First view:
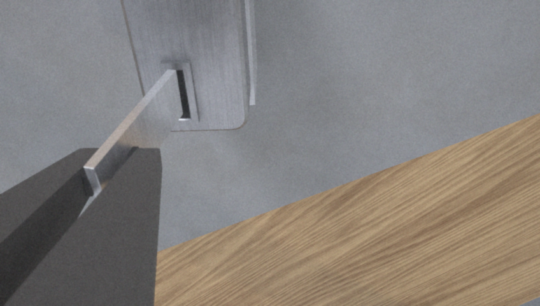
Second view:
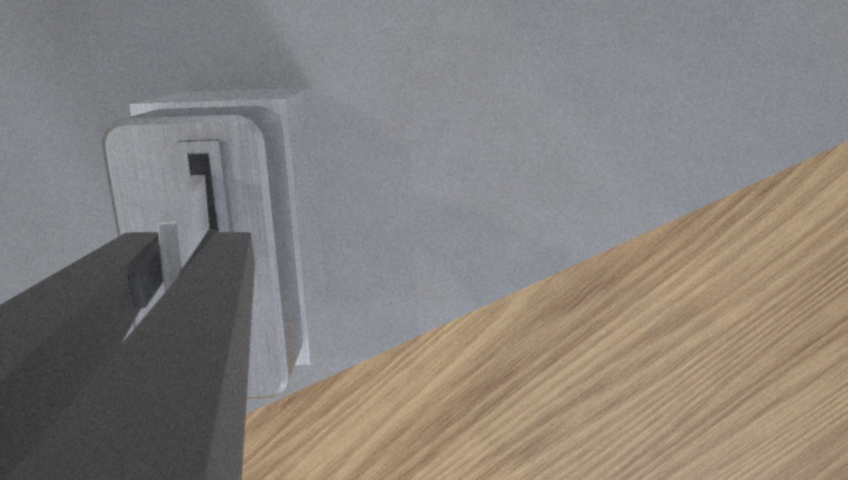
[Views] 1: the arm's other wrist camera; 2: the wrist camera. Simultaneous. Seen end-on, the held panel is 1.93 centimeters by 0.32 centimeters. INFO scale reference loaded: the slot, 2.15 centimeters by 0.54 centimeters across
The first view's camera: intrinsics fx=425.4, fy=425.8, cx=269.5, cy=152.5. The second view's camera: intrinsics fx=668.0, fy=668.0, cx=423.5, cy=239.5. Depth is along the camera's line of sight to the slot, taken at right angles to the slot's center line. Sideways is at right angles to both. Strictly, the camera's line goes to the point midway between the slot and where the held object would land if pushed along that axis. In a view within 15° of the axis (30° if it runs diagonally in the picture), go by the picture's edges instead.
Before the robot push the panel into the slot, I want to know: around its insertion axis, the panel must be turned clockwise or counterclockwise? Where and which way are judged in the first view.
Counterclockwise
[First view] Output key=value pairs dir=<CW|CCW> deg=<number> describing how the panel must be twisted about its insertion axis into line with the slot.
dir=CCW deg=1.9
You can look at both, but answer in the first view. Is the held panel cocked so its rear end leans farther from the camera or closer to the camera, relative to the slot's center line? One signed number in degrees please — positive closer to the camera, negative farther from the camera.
-8.0
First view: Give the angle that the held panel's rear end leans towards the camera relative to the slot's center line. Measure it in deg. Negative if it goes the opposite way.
-8.0
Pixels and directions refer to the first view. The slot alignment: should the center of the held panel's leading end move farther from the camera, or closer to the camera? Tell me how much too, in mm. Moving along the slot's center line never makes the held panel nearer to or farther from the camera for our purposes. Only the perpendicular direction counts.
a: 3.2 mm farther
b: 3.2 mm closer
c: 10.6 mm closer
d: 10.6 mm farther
a
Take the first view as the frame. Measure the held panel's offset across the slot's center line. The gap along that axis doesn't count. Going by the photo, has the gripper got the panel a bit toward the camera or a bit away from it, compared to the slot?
A bit toward the camera, 3.2 mm.
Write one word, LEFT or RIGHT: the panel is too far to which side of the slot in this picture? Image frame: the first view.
LEFT
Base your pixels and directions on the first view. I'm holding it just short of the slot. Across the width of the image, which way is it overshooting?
To the left.
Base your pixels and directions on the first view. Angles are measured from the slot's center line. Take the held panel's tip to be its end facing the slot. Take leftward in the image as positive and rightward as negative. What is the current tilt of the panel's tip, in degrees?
-10.8°
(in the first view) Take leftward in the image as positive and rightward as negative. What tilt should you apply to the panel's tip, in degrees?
10.8°
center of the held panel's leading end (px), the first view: [175, 92]
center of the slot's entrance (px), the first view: [179, 96]
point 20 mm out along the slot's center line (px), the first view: [170, 123]
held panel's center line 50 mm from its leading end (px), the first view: [109, 178]
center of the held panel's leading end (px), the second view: [201, 212]
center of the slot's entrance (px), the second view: [202, 195]
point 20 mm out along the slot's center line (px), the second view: [175, 214]
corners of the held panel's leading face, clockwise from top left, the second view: [191, 175], [204, 174], [210, 248], [198, 249]
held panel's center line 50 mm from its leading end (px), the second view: [177, 266]
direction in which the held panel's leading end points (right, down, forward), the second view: [-0.22, -0.24, 0.95]
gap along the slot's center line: 3.6 mm
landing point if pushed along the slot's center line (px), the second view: [205, 208]
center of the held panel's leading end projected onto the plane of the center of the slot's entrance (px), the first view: [177, 87]
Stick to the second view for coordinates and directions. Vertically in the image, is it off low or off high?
Low
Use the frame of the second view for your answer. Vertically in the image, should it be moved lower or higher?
Higher
